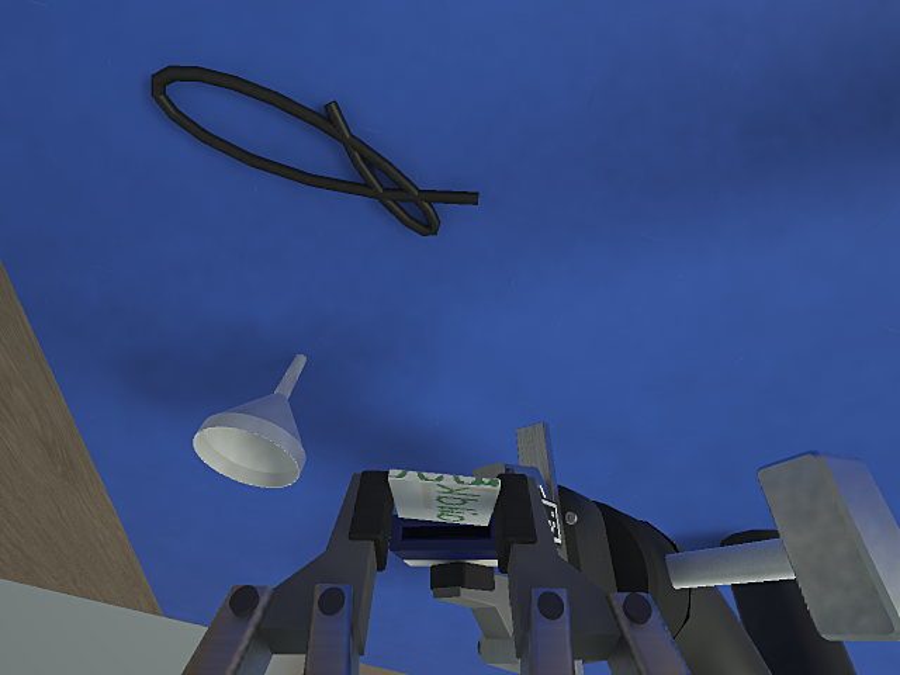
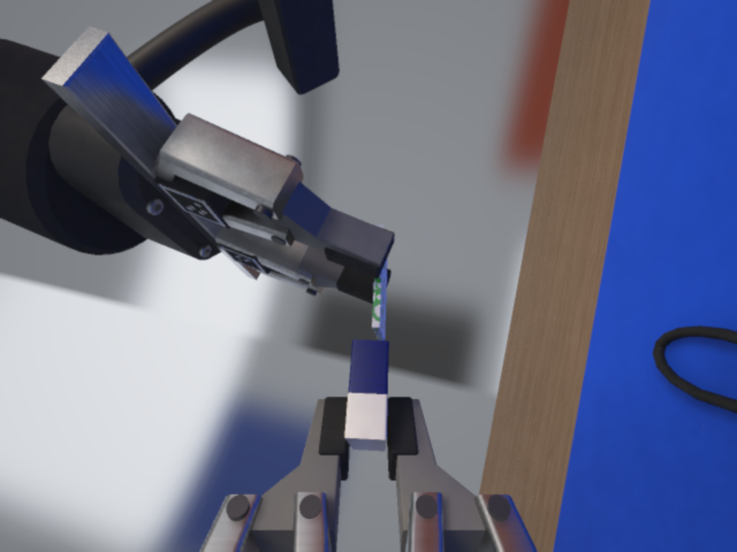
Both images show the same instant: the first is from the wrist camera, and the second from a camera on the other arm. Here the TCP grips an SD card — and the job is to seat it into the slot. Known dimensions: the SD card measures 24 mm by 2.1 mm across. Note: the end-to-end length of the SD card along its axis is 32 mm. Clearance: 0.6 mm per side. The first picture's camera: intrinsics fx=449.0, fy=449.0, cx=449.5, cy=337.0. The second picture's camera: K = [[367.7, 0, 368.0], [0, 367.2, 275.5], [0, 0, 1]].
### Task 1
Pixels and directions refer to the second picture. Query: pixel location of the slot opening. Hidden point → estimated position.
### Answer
(371, 358)

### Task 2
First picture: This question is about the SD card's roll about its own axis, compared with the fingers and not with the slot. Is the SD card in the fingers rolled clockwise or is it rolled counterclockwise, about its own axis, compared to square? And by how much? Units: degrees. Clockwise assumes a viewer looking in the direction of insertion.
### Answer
4° clockwise

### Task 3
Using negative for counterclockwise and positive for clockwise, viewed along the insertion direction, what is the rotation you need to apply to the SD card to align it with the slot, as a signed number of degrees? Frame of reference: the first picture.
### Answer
-4°

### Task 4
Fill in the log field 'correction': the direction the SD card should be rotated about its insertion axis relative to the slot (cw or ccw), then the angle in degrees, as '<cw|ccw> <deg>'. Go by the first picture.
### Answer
ccw 4

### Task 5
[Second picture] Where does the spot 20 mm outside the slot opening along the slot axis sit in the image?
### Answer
(374, 298)

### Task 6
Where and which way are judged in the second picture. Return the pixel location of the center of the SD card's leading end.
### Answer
(379, 335)

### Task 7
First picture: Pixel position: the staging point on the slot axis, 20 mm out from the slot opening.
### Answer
(430, 512)

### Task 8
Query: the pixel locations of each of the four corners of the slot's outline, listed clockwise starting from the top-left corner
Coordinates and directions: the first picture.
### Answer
(401, 526), (489, 524), (489, 537), (400, 538)

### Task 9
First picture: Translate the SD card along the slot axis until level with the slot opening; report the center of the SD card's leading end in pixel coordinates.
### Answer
(447, 524)

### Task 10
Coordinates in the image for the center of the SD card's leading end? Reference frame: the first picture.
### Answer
(443, 517)

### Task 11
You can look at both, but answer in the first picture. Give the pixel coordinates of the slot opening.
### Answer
(444, 531)

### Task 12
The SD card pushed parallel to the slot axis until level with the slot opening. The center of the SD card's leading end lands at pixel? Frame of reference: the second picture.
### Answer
(378, 357)

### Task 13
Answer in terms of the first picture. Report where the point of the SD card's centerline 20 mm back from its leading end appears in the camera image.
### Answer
(443, 495)

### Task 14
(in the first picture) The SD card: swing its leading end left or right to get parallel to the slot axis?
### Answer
Right

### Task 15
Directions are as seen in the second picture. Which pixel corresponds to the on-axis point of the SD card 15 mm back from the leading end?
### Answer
(380, 288)
